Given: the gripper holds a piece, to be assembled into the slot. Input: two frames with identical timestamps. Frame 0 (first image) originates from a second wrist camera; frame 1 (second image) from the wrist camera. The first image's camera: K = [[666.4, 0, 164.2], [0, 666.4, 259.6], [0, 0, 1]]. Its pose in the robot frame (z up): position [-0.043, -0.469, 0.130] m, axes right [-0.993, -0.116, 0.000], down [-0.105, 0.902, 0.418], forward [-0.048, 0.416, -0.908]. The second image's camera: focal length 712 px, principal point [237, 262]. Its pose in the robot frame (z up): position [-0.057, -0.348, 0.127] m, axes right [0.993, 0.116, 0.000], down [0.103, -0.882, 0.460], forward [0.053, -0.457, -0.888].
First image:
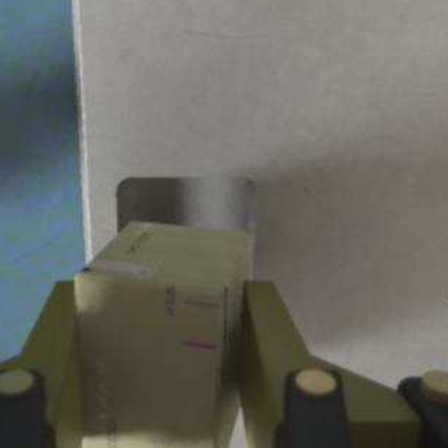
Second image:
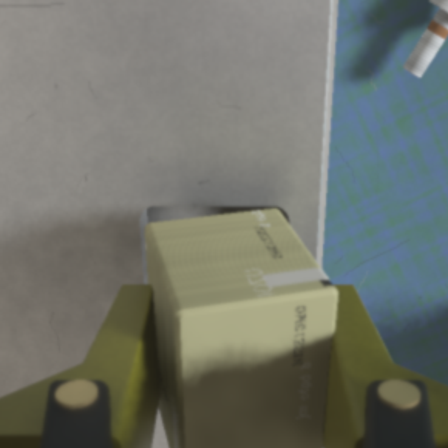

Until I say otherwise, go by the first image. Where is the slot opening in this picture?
[185, 274]
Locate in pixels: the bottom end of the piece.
[186, 316]
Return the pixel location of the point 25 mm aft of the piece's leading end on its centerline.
[147, 388]
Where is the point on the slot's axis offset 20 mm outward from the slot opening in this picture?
[189, 328]
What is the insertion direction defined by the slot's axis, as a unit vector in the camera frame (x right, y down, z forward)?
[0.00, -0.42, 0.91]
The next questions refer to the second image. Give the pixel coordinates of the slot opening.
[216, 304]
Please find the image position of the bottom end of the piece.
[213, 307]
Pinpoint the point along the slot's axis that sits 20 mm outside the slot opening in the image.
[212, 369]
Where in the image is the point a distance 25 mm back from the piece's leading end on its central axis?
[255, 403]
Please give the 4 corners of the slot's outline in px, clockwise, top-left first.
[138, 205], [290, 205], [283, 390], [151, 390]
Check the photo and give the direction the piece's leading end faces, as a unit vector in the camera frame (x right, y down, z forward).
[-0.26, -0.49, 0.83]
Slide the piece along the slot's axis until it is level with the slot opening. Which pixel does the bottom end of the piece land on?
[215, 283]
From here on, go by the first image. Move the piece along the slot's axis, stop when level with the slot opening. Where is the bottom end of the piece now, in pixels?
[185, 295]
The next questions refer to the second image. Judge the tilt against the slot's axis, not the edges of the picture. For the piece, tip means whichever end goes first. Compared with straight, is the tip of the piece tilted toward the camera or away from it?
The tip is tilted 2° toward the camera.
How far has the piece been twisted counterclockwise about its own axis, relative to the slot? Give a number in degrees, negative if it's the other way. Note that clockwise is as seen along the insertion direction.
0
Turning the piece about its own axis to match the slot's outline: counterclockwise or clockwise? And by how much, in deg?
0°
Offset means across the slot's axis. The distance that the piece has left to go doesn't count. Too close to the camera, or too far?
Too close.
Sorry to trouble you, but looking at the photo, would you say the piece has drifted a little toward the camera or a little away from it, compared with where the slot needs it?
toward
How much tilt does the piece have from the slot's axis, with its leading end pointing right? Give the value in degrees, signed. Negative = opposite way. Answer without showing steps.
-15
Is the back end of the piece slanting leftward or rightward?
It slants rightward.
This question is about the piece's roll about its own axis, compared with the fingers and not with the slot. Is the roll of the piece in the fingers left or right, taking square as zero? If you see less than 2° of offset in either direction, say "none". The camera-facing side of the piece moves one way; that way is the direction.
none
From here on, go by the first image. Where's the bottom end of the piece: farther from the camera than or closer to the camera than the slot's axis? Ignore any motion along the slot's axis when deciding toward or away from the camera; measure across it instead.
Farther
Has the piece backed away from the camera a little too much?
Yes
